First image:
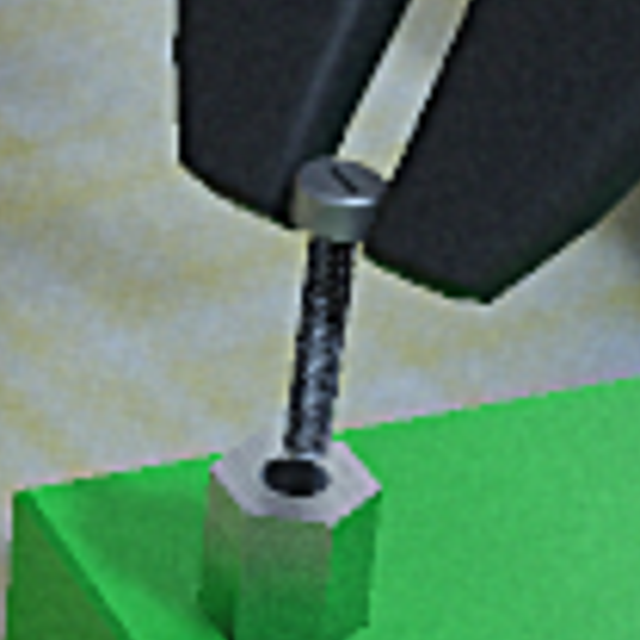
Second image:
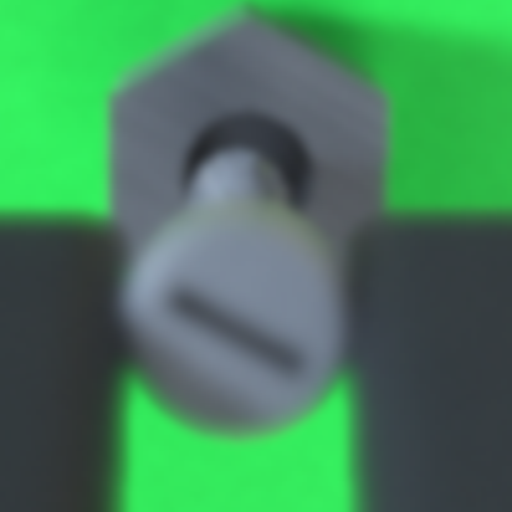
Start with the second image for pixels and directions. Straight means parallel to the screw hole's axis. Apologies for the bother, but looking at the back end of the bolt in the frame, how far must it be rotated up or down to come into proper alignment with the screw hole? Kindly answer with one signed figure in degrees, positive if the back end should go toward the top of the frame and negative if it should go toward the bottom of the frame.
+3°
